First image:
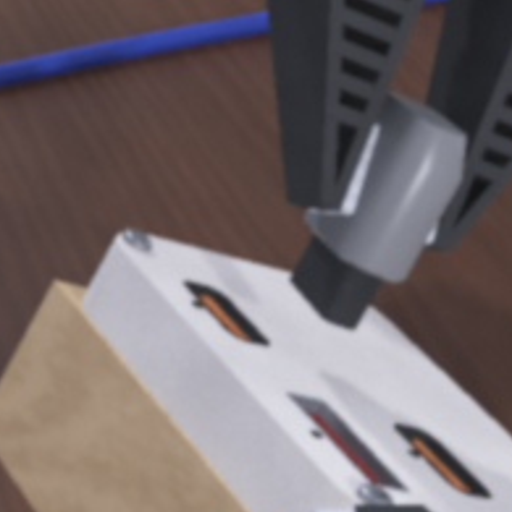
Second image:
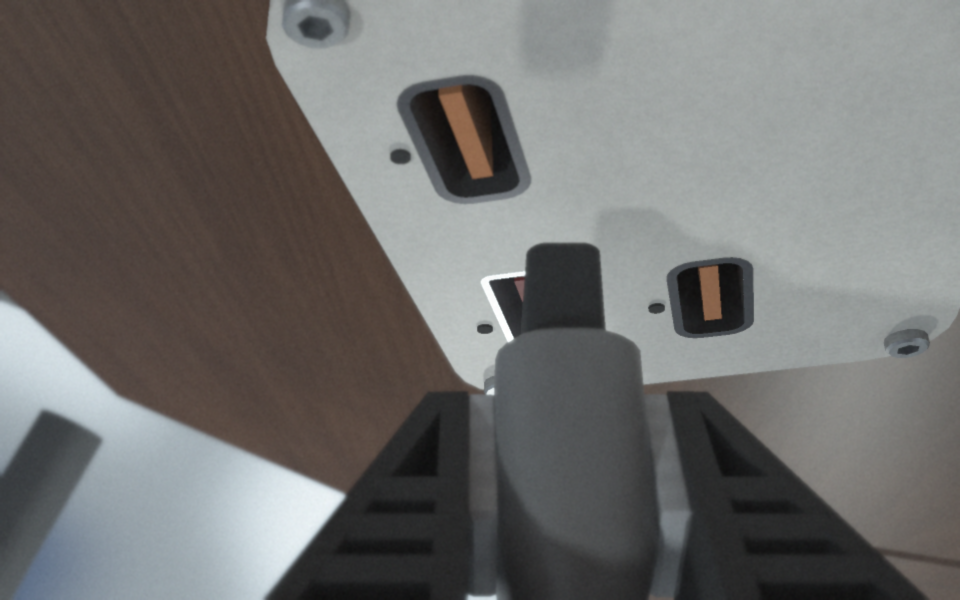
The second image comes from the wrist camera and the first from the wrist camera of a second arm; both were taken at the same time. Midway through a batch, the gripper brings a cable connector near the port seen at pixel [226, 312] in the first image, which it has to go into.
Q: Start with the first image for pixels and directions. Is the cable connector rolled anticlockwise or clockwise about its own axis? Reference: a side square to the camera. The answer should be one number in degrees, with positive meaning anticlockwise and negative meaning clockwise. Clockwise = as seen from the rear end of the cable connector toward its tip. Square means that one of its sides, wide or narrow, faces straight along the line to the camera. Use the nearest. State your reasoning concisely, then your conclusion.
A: Across its tip, its midline runs from (303, 299) to (338, 311)
Square to the camera, that would run from (301, 295) to (340, 315)
So it's rolled about 32° anticlockwise
Answer: 32

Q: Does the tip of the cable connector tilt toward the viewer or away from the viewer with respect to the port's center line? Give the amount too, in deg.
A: 2 degrees toward

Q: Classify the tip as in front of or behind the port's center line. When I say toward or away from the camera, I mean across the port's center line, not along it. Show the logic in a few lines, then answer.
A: The first image: tip at (321, 305), port at (226, 312)
The second image: tip at (558, 288), port at (467, 144)
Let g be the gap along the axis, d the offset away from the first image's camera, and s the offset to the right in the first image
s ≈ 12.5 mm
In the first image it looks 8.5 mm out along the axis: 0.95 g + 0.3 d - 0.01 s = 8.5
In the second image it looks 14.0 mm out along the axis: 0.8 g - 0.51 d + 0.32 s = 14.0
Solving: g = 10.2 mm, d = -3.6 mm
Answer: In front

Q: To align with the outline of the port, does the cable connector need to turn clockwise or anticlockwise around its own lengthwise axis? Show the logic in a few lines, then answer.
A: Across its tip, its midline runs from (303, 299) to (338, 311)
Matched to the port, that would run from (305, 301) to (336, 309)
So it's rolled about 13° clockwise
Answer: Anticlockwise
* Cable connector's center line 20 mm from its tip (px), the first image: (381, 196)
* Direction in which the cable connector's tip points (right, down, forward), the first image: [-0.40, 0.85, 0.35]
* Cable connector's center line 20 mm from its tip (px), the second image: (568, 482)
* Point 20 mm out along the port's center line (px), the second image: (470, 334)
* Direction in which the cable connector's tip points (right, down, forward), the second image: [0.00, -0.85, 0.52]
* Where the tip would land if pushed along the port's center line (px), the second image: (553, 202)
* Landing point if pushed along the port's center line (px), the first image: (289, 357)

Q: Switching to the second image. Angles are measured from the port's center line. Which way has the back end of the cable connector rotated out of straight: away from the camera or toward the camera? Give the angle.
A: Toward the camera, 3°
